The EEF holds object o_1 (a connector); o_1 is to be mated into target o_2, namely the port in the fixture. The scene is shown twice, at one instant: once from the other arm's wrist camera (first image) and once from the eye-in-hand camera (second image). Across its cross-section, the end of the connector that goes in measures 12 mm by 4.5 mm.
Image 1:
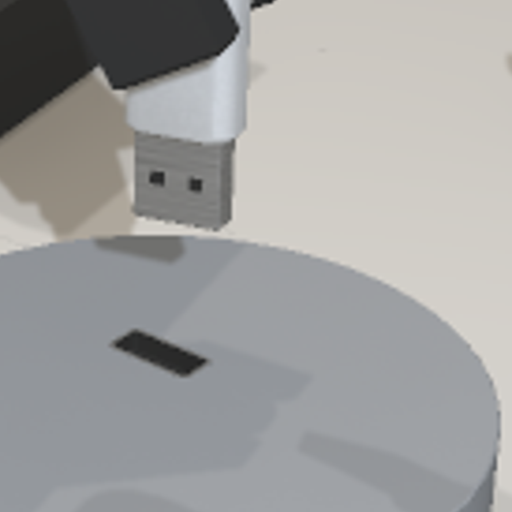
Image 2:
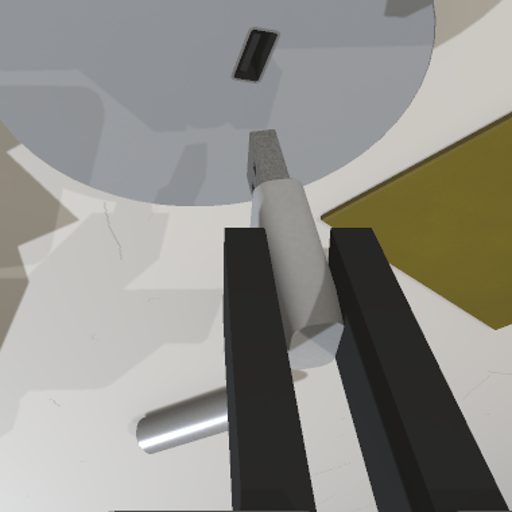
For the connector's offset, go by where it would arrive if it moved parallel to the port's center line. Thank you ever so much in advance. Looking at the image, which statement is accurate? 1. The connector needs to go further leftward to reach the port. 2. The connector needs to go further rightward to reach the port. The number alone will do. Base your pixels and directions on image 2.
2
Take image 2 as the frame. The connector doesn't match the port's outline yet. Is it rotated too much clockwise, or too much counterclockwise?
It's rotated too much counterclockwise.
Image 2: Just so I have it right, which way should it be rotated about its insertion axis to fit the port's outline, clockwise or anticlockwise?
Clockwise
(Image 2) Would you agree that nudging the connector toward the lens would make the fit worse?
No
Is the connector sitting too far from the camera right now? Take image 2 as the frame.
Yes
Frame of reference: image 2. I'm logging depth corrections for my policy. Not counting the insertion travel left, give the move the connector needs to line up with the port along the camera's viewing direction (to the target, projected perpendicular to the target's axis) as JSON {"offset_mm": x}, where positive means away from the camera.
{"offset_mm": -3}
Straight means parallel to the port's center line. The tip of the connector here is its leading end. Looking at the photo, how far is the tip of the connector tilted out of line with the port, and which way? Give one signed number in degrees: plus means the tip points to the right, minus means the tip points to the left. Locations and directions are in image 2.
-6°
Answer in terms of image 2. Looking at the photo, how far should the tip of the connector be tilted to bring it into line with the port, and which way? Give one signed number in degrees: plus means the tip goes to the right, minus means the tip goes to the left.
6°
